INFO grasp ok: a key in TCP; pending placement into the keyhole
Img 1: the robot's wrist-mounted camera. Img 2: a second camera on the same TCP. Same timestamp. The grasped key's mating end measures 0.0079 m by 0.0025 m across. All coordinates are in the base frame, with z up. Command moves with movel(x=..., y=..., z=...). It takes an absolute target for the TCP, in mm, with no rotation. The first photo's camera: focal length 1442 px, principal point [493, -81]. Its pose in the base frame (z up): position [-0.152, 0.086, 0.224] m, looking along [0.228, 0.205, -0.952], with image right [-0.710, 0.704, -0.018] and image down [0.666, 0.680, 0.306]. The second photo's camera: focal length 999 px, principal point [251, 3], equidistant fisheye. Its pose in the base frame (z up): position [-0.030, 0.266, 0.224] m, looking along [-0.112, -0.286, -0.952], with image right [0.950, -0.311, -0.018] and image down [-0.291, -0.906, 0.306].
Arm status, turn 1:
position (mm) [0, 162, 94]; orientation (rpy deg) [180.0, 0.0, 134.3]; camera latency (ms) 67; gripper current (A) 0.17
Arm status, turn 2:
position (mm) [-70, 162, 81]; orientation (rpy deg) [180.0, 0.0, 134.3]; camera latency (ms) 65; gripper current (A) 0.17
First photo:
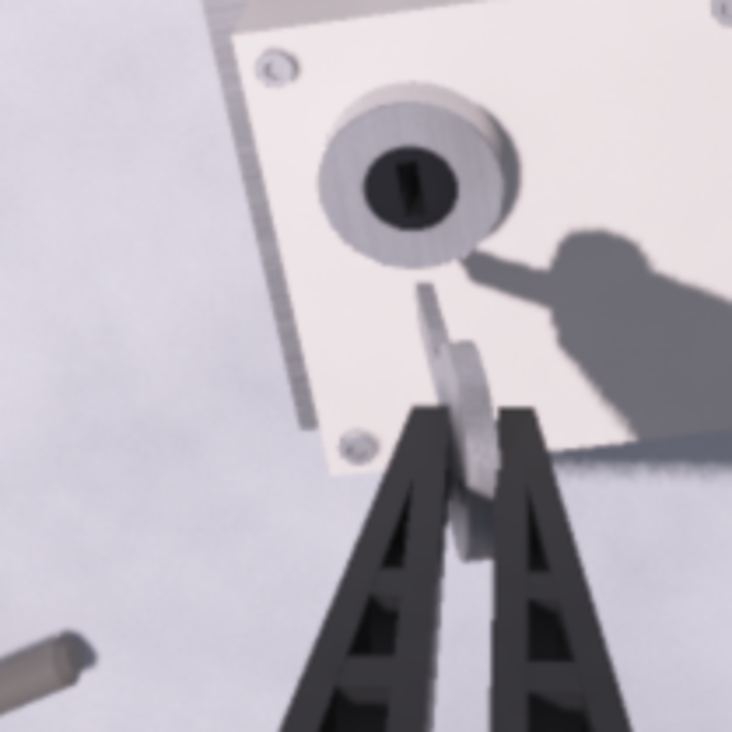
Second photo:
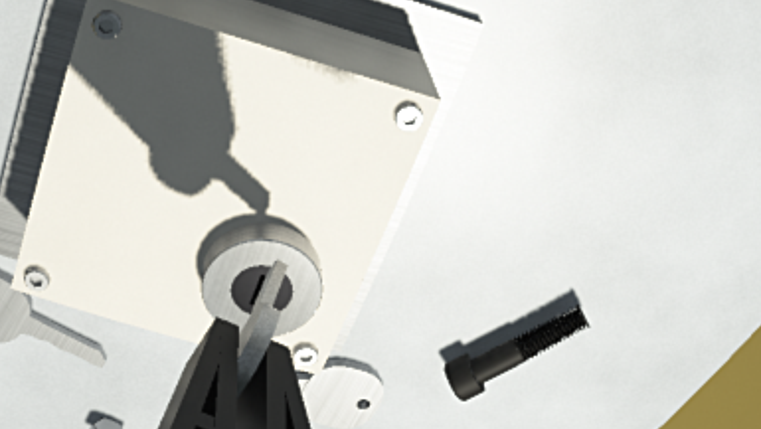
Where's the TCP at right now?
[-70, 162, 81]
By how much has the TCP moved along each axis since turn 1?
[-70, 0, -13]
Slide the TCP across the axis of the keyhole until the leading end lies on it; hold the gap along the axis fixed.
movel(x=-76, y=152, z=81)
